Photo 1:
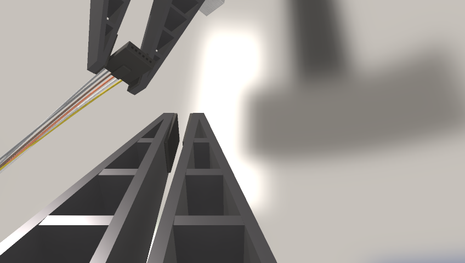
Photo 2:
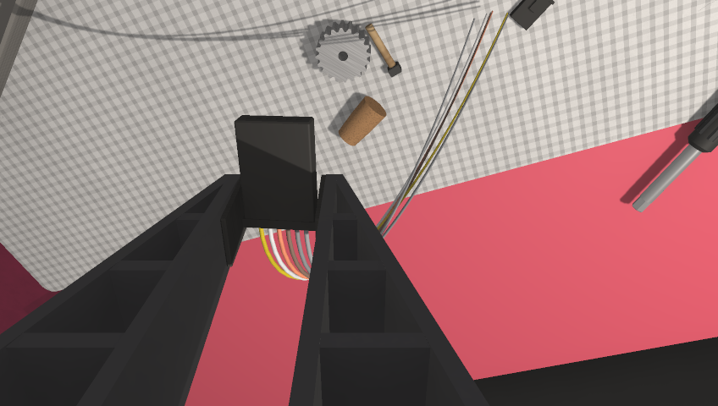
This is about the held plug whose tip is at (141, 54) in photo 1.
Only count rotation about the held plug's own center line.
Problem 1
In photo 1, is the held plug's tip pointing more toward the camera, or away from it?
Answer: toward
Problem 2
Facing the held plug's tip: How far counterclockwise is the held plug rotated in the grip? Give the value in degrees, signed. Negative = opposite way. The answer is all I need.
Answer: -7
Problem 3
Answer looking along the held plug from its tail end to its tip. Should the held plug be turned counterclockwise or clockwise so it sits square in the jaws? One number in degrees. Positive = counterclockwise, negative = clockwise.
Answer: -7
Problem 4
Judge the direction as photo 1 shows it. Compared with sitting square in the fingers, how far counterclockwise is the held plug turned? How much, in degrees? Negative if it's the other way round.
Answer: -7
